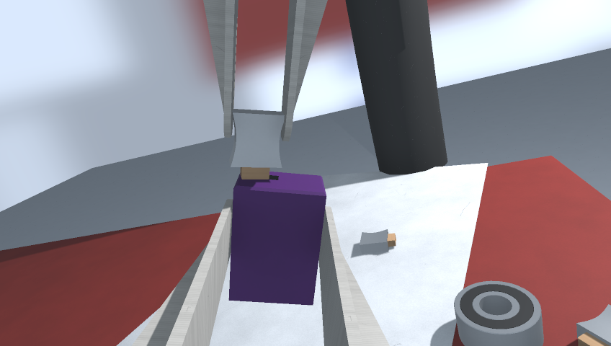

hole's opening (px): (264, 176)
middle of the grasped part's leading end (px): (254, 177)
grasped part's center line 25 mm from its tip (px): (258, 113)
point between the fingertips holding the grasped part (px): (256, 137)
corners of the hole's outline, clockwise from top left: (251, 173), (278, 175), (278, 180), (250, 177)
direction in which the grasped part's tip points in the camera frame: [-0.10, 0.94, 0.31]
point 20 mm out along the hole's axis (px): (268, 127)
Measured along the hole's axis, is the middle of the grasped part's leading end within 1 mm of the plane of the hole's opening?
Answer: yes
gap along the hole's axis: 0.3 mm
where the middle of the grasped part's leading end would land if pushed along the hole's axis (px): (254, 178)
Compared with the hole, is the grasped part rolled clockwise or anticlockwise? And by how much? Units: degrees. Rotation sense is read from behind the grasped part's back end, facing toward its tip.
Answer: anticlockwise, 13 degrees
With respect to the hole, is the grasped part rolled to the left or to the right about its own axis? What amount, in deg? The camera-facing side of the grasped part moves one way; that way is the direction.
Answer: right, 13 degrees
